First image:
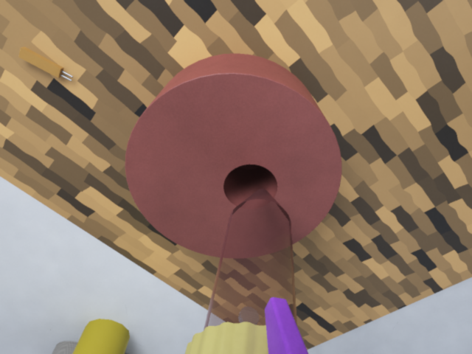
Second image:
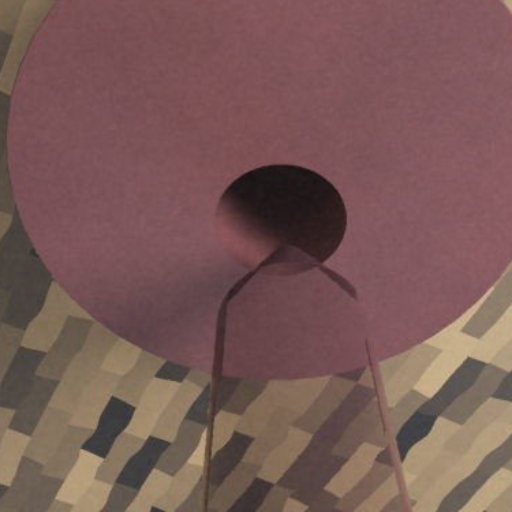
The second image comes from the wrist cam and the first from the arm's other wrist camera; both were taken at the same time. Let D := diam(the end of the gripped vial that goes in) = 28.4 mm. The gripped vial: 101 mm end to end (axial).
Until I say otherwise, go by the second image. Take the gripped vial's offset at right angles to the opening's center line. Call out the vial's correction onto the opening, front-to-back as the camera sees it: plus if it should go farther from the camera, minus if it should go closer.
-6.1 mm
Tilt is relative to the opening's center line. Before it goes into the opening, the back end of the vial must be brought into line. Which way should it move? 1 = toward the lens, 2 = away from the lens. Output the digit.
2
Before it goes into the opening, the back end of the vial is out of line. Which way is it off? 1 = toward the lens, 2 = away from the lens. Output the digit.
1
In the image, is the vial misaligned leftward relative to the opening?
No
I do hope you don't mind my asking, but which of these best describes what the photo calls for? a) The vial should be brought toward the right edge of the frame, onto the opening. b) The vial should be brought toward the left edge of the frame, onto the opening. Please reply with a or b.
b
